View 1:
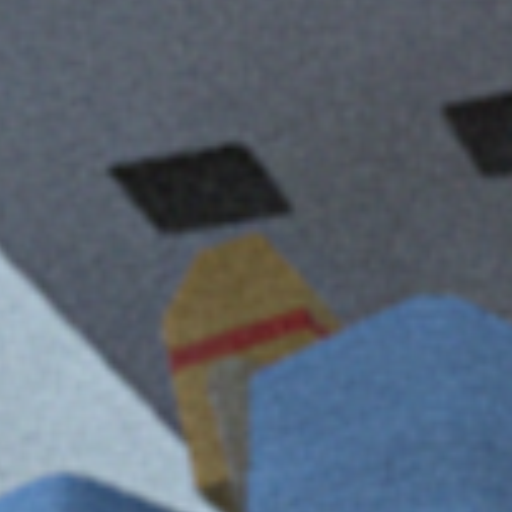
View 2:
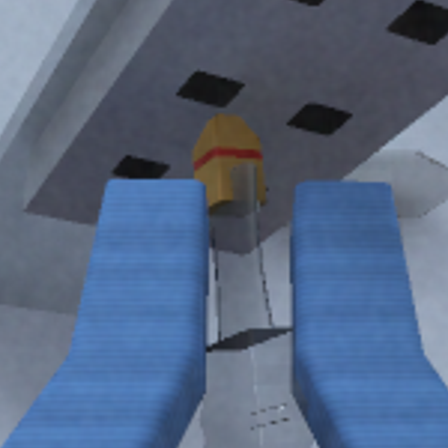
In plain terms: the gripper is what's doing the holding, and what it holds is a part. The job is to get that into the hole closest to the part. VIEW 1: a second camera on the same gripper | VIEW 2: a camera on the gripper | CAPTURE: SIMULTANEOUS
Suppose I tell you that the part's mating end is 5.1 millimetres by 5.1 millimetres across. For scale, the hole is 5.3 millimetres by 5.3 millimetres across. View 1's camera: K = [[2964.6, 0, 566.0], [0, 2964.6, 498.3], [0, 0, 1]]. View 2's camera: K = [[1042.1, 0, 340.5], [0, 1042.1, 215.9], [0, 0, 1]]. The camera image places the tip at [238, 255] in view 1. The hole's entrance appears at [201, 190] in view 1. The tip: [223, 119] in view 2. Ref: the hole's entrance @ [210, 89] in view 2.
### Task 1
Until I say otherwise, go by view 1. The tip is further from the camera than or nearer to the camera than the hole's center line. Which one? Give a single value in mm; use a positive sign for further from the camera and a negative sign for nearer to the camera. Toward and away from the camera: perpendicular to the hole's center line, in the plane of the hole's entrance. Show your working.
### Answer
View 1: tip at [238, 255], hole at [201, 190]
View 2: tip at [223, 119], hole at [210, 89]
Let g be the gap along the axis, d the offset away from view 1's camera, and s the offset to the right in view 1
s ≈ 1.3 mm
In view 1 it looks 2.2 mm out along the axis: 0.86 g + 0.51 d = 2.2
In view 2 it looks 1.4 mm across the axis (right is positive): -0.71 d + 0.71 s = 1.4
Solving: g = 3.0 mm, d = -0.7 mm
Answer: -0.7

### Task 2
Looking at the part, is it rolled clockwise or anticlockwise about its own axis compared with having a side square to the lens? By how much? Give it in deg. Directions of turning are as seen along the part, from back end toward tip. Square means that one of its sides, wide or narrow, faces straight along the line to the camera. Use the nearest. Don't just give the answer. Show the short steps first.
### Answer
Across its tip, its midline runs from [206, 265] to [271, 244]
Square to the camera, that would run from [204, 262] to [273, 248]
So it's rolled about 14° anticlockwise
Answer: Anticlockwise, 14°

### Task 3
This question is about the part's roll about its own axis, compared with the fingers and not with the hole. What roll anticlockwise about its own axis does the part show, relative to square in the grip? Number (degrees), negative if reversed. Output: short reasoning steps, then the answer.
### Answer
Across its tip, its midline runs from [206, 265] to [271, 244]
Square in the fingers, that would run from [215, 270] to [262, 239]
So it's rolled about 27° clockwise
Answer: -27

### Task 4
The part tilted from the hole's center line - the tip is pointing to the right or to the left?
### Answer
Left

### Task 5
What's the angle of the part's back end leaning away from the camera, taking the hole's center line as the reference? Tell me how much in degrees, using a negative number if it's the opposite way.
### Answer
1

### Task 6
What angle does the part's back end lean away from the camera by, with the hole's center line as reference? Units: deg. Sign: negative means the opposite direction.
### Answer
1

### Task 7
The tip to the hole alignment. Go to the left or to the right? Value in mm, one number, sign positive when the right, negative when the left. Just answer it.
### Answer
-1.3

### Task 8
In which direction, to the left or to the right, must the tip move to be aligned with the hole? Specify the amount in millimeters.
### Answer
Left, 1.3 mm
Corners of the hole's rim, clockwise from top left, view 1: [100, 165], [244, 139], [299, 213], [161, 238]
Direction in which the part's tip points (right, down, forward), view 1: [-0.22, -0.90, 0.36]
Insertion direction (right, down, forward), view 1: [-0.03, -0.91, 0.42]
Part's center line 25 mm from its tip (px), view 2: [249, 380]
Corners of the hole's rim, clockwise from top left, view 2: [195, 69], [246, 83], [223, 108], [174, 95]
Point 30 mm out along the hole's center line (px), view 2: [198, 395]
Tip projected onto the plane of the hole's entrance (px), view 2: [224, 93]
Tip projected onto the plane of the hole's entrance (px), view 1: [239, 182]
